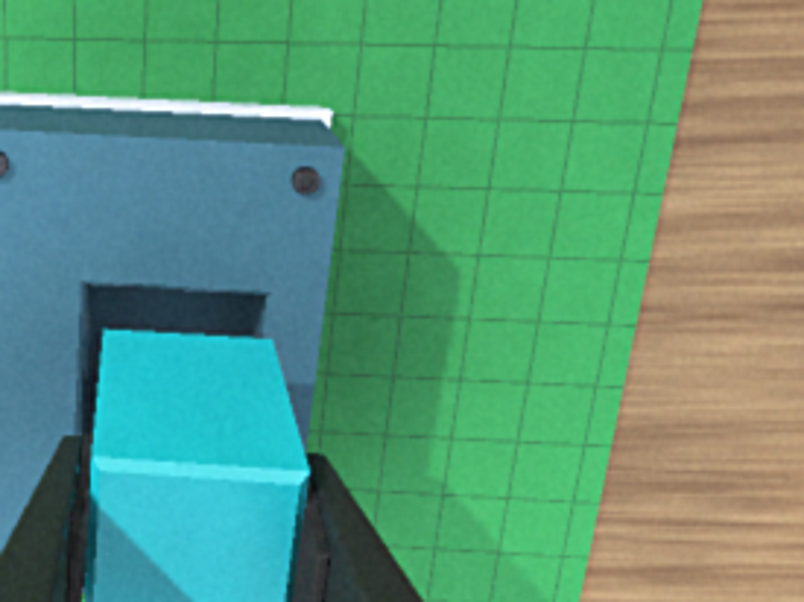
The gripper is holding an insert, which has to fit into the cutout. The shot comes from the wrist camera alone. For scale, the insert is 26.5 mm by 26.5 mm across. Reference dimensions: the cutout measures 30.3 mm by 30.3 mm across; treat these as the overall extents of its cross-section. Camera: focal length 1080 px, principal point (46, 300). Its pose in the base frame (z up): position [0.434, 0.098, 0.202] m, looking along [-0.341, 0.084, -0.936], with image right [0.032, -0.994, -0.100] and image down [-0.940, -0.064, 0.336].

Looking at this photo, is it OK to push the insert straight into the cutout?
Not yet. Shift the insert 1.7 mm left. Then guide it straight in.

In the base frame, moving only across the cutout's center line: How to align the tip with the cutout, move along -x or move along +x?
+x

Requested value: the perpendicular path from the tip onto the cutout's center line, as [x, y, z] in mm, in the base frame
[1.1, 1.8, 0.0]

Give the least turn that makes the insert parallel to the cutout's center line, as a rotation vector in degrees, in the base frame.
[-1, 1, 0]

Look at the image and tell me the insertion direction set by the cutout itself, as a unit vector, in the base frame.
[0.00, 0.00, -1.00]

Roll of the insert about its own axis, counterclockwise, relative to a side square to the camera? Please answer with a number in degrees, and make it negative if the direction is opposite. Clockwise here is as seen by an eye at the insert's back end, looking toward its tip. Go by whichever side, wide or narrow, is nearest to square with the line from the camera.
-8

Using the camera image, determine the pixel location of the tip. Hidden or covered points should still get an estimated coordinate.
(181, 406)

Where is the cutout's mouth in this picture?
(169, 373)

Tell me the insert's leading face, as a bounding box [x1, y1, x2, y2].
[103, 333, 263, 476]

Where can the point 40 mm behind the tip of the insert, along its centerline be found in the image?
(190, 543)

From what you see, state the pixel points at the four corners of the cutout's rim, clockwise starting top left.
(86, 285), (267, 297), (250, 458), (78, 445)

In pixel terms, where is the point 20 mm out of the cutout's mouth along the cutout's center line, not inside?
(170, 425)

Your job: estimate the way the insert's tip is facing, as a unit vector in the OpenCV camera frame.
[0.09, -0.35, 0.93]

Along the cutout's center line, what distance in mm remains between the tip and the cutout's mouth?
10.4 mm

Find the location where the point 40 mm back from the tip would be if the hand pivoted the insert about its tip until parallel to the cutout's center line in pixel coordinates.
(186, 538)

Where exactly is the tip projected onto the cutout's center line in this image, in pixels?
(170, 399)

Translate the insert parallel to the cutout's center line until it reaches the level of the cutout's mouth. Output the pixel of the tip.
(180, 380)
